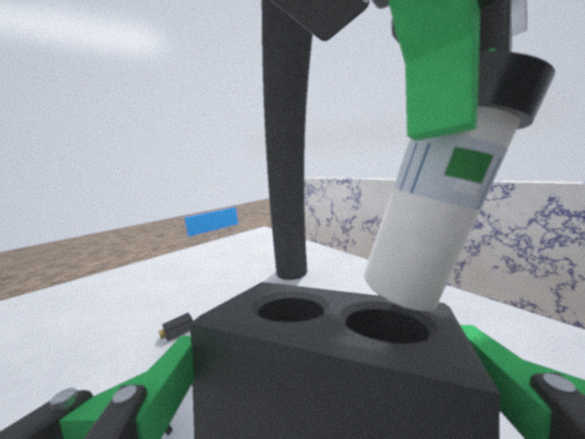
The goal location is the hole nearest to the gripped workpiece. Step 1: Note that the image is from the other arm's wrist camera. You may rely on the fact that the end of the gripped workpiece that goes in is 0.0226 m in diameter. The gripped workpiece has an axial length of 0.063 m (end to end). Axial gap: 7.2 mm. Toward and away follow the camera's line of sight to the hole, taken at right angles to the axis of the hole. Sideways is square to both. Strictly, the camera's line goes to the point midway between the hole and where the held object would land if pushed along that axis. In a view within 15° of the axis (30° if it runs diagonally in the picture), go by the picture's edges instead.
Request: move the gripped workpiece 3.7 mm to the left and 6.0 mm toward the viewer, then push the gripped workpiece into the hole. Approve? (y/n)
No. Tilt the gripped workpiece's back end 18° to the left and 7° away from the viewer, pivoting on its tip. Then make that move, and push it straight in.
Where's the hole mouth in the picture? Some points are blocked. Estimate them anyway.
[384, 318]
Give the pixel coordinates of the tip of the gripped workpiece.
[397, 290]
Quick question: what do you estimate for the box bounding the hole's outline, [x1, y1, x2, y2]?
[345, 303, 429, 339]
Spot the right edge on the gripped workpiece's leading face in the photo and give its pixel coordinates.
[431, 303]
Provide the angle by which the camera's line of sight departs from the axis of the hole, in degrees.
66°
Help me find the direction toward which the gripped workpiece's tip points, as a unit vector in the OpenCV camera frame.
[-0.23, 0.94, 0.25]
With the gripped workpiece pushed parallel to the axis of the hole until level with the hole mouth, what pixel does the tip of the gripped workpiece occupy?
[397, 312]
